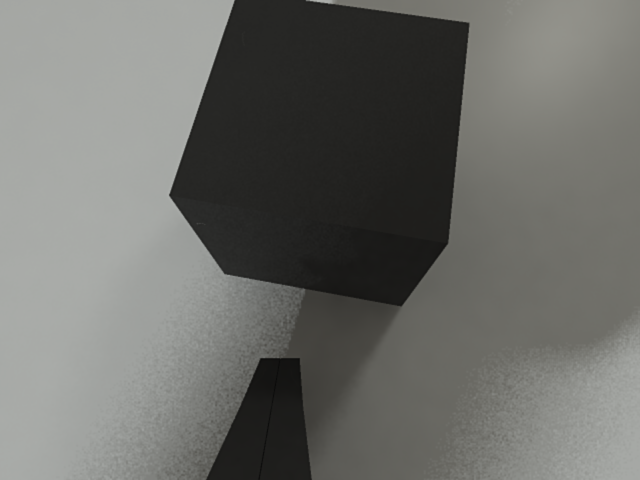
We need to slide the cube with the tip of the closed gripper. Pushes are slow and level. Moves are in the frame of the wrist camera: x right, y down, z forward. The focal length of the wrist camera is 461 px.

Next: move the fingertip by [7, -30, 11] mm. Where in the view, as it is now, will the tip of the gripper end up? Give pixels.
[312, 256]

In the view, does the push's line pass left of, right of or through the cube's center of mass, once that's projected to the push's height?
Through it

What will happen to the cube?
It slides along with almost no turn.
